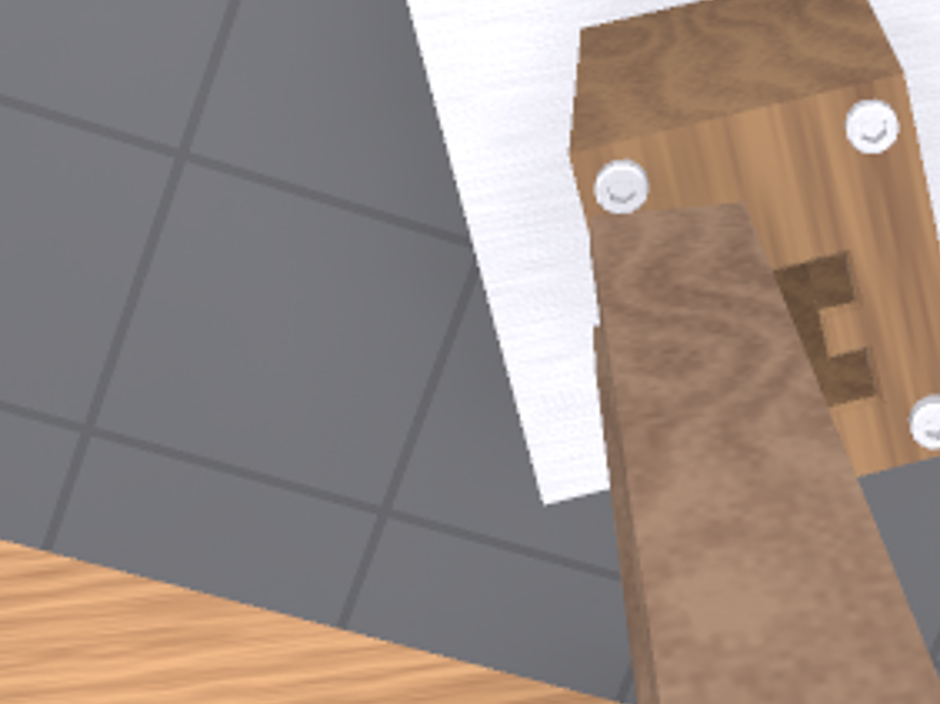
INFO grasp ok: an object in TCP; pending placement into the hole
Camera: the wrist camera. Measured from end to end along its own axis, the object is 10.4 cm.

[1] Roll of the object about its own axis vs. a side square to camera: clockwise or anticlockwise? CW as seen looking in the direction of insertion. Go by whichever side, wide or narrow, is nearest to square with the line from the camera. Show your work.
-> Across its tip, its midline runs from [591, 291] to [745, 275]
Square to the camera, that would run from [594, 306] to [744, 261]
So it's rolled about 12° clockwise
So: clockwise

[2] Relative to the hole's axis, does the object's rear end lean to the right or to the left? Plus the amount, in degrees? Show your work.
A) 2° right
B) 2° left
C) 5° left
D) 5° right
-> Tip at [669, 283]
50 mm back along its center line: [734, 543]
If it were straight, that would be at [684, 576]
The difference has a component of 53.9 px to the right
At about 11.47 px/mm, that's 53.9 / 11.47 = 4.7 mm
Its rear end leans asin(4.7 / 50) = 5° that way, so its tip points to the left
So: D

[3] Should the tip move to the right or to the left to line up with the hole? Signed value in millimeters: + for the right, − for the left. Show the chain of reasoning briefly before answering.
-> Tip at [669, 283], hole at [784, 347]
Gap along the axis ≈ 7.7 mm
Pushed straight in, it lands at [668, 252]
Its miss has a component of 104.0 px to the left
Scale that way ≈ 7.86 px/mm
Offset = 104.0 / 7.86 = 13.2 mm
So: 13.2

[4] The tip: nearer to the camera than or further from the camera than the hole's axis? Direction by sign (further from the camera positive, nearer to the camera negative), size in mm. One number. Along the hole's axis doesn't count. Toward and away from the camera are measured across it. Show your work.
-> Tip at [669, 283], hole at [784, 347]
Gap along the axis ≈ 7.7 mm
Pushed straight in, it lands at [668, 252]
Its miss has a component of 111.6 px nearer to the camera
Scale that way ≈ 7.24 px/mm
Offset = 111.6 / 7.24 = 15.4 mm
So: -15.4

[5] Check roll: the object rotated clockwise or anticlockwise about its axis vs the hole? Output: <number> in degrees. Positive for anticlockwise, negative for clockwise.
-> -11

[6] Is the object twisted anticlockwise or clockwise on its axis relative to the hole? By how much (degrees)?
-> clockwise, 11°

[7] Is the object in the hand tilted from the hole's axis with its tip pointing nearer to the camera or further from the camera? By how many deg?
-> further, 3°

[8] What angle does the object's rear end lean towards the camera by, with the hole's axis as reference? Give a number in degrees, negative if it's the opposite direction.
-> 3

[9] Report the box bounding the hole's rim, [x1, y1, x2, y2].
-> [694, 260, 873, 433]
